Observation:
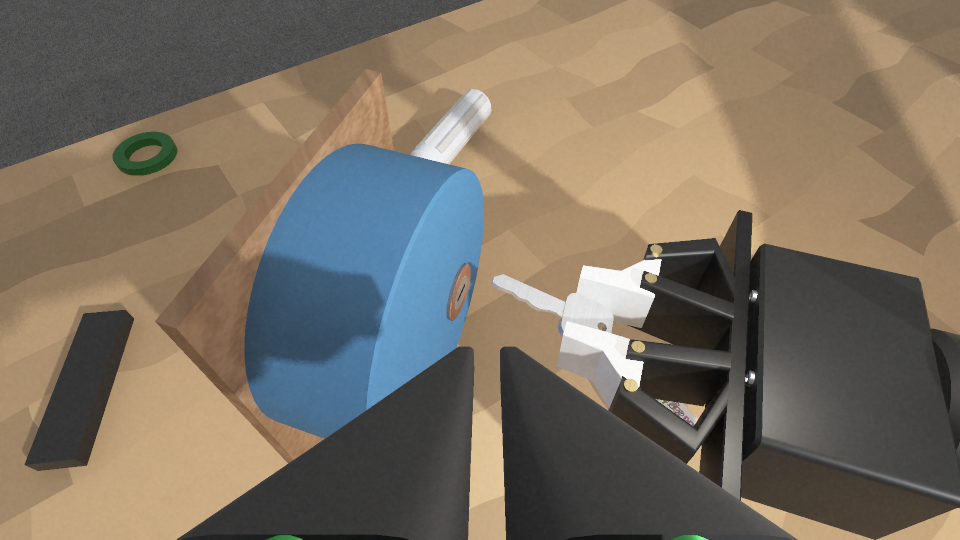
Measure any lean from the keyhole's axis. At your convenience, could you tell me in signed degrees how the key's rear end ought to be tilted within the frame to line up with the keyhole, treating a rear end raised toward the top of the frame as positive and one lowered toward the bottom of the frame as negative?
+8°

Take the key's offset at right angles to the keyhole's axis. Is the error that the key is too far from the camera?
No

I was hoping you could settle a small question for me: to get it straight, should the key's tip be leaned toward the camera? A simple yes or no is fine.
No

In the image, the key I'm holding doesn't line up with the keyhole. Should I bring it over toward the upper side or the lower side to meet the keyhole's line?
lower

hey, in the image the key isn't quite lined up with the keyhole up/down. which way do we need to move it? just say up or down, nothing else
down
